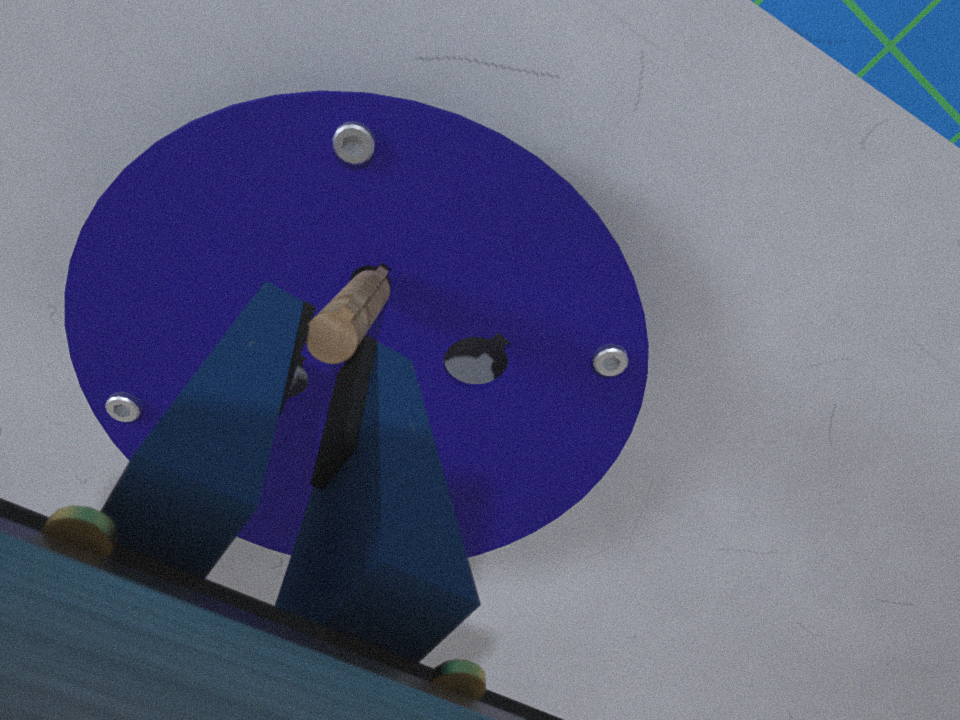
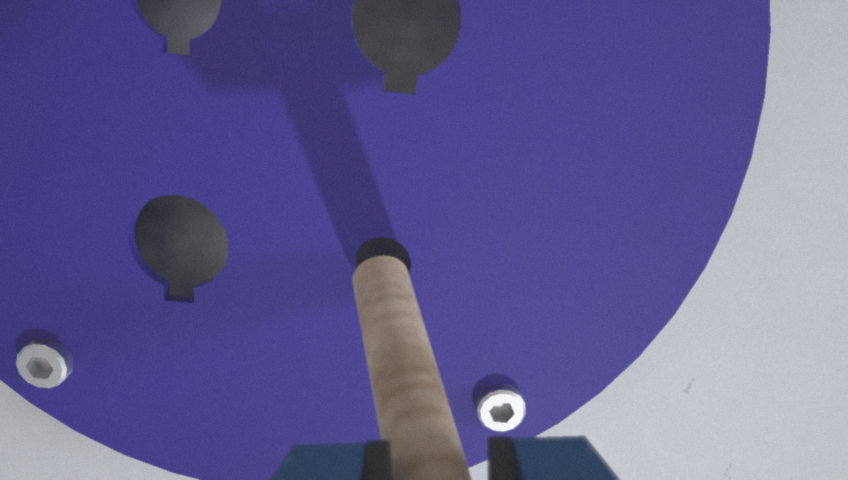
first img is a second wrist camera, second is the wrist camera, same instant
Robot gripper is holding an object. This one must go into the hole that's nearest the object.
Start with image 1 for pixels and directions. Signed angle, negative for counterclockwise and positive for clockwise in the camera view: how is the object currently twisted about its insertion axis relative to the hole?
-8.6°
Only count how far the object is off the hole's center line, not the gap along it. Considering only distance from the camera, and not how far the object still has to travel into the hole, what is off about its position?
It is too close to the camera
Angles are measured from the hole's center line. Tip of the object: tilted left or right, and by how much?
Right by 5.4°
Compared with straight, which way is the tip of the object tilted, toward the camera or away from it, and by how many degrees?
Away from the camera, 19.9°
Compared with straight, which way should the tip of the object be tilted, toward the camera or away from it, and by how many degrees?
Toward the camera, 19.9°
